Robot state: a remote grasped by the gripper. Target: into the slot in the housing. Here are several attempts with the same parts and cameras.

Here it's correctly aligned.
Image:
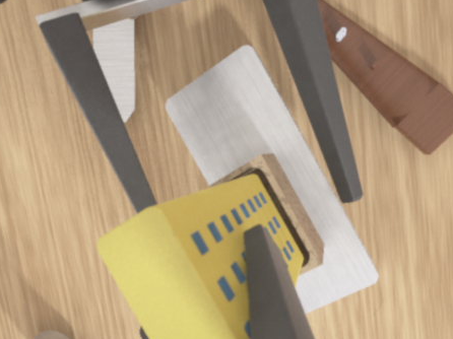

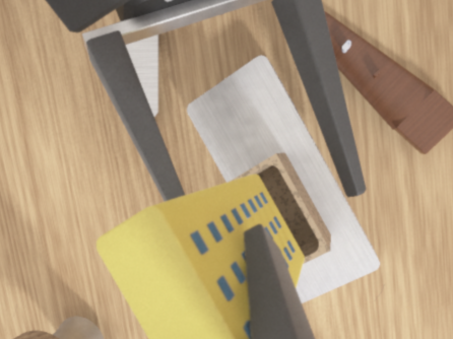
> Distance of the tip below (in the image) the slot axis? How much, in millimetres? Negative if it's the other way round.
0

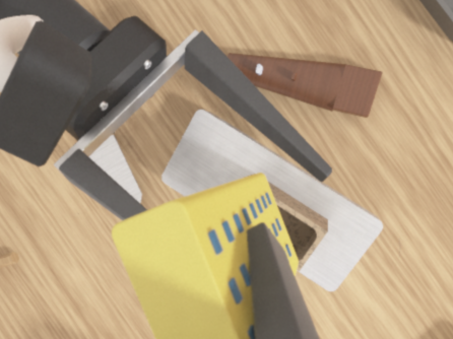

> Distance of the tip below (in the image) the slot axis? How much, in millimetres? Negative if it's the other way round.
-9

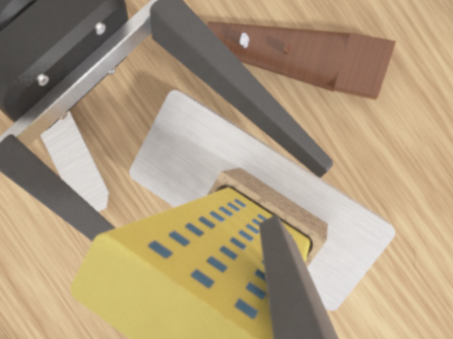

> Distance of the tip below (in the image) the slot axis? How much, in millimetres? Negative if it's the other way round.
-1
